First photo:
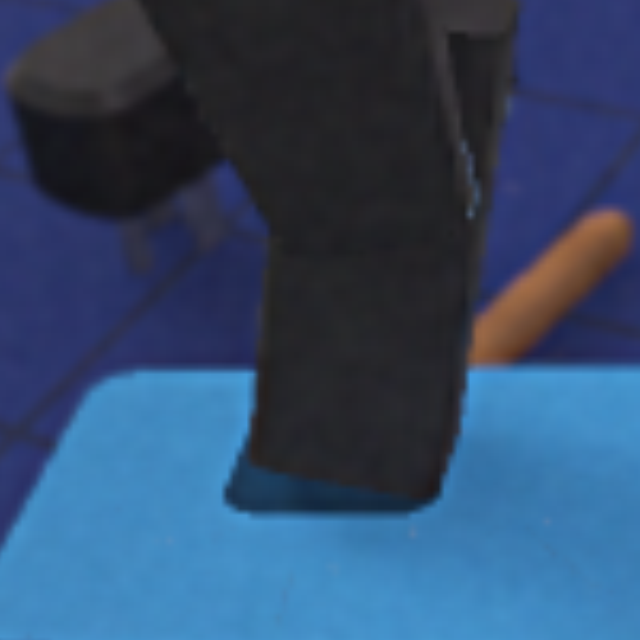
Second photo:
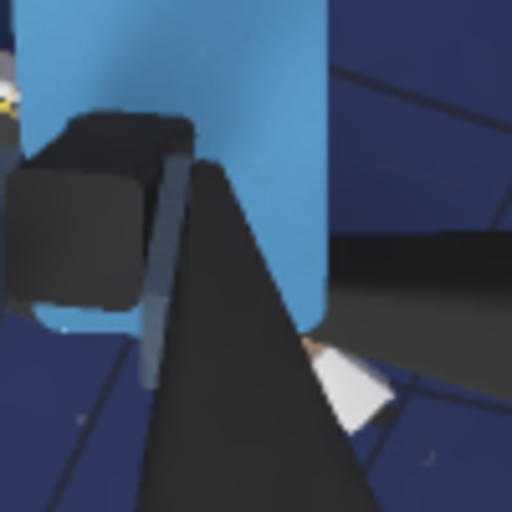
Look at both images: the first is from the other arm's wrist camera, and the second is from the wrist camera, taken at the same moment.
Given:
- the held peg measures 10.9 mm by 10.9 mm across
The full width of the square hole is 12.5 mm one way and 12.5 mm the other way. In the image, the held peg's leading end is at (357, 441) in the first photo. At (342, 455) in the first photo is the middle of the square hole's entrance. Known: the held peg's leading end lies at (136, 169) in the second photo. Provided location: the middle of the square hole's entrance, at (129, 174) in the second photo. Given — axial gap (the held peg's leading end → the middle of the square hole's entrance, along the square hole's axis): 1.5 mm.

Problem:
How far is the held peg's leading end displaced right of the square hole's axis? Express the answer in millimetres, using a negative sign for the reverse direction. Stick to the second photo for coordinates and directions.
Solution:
0.6
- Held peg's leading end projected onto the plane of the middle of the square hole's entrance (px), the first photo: (360, 463)

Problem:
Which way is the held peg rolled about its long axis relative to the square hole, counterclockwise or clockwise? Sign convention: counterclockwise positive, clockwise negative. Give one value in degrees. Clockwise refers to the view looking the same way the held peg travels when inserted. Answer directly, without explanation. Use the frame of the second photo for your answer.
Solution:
-2
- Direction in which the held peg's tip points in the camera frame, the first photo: [-0.15, 0.94, 0.31]

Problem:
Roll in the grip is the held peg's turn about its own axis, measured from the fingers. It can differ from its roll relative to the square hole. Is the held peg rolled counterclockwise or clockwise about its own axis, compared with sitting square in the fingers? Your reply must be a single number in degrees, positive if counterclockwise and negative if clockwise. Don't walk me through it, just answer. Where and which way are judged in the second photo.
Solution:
0
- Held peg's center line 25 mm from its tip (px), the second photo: (74, 238)

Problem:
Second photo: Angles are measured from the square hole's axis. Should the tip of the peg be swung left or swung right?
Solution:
It should be swung left.

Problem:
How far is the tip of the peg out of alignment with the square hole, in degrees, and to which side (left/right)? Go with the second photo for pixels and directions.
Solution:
8 degrees, right

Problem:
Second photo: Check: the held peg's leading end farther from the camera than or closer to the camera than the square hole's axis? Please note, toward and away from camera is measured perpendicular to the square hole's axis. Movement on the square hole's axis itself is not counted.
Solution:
Closer

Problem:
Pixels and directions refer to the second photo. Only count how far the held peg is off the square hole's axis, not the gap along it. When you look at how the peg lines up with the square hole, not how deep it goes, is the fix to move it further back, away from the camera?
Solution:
Yes
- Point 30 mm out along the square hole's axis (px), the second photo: (89, 329)
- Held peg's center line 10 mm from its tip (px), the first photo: (375, 279)

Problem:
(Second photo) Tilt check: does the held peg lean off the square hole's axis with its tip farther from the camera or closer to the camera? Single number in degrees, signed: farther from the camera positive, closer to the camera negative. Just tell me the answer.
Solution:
9
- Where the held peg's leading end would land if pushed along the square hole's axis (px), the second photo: (138, 162)
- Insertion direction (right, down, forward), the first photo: [0.04, 0.92, 0.40]
